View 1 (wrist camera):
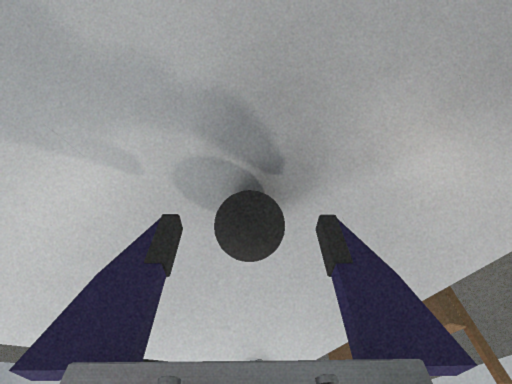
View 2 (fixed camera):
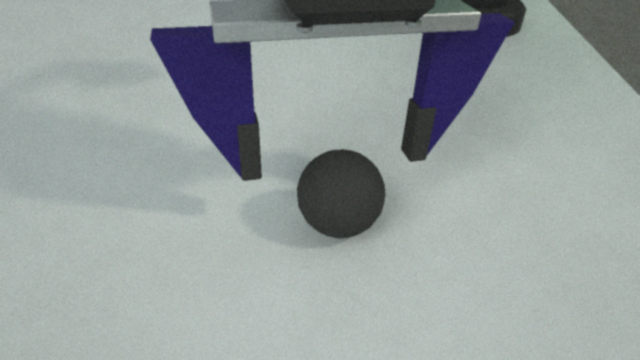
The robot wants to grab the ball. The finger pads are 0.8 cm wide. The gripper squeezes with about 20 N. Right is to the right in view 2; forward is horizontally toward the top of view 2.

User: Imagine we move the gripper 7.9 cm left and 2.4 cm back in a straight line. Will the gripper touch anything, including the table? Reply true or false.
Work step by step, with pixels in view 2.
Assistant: Path of the gripper's tip: (335, 163) to (119, 194)
Height above the table: 2.5 cm to 2.5 cm
After 1.6 cm, a finger hits the ball at (373, 166).
Answer: true
